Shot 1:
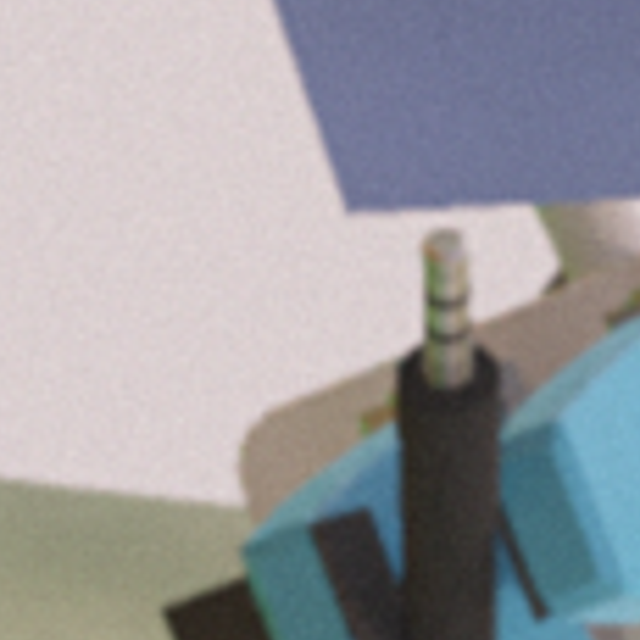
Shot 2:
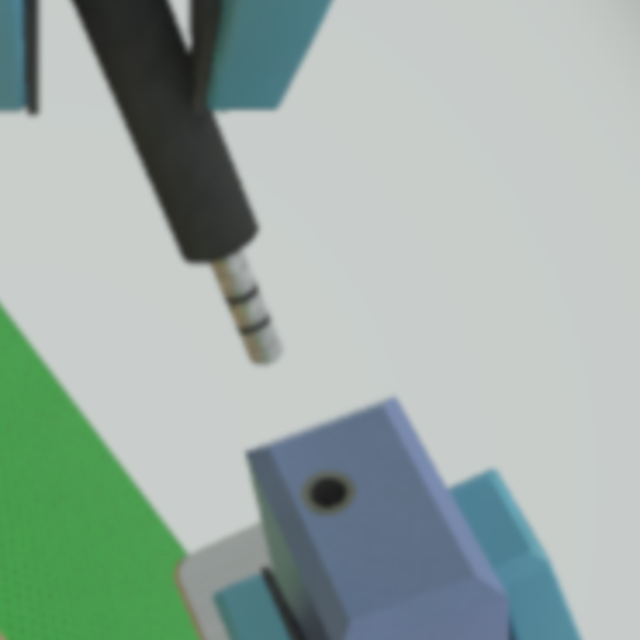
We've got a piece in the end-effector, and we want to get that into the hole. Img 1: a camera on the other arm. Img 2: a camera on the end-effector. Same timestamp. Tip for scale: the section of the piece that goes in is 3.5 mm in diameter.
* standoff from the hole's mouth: 25.0 mm

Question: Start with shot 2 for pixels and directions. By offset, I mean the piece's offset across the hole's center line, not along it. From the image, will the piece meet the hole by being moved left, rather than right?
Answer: No
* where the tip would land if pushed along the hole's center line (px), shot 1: x=400, y=66

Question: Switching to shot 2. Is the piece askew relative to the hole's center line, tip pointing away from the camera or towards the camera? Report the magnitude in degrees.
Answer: towards, 19°
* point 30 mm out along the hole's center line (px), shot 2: x=298, y=318
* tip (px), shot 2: x=268, y=358
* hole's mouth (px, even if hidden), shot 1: x=458, y=52
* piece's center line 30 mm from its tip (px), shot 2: x=158, y=93
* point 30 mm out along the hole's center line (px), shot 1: x=502, y=256
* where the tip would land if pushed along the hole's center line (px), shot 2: x=296, y=498
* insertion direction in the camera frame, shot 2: [0.25, 0.57, 0.78]
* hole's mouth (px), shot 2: x=328, y=492
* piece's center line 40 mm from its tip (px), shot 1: x=449, y=587
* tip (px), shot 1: x=446, y=240

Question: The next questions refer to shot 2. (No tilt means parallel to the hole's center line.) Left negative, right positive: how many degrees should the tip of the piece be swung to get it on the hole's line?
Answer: -10°

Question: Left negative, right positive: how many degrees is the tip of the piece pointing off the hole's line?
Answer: 10°

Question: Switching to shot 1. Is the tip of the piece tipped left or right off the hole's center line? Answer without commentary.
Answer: right

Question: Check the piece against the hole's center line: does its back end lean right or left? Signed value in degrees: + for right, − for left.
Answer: -10

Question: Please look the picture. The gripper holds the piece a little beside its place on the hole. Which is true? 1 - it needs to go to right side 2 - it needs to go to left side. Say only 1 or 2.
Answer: 1
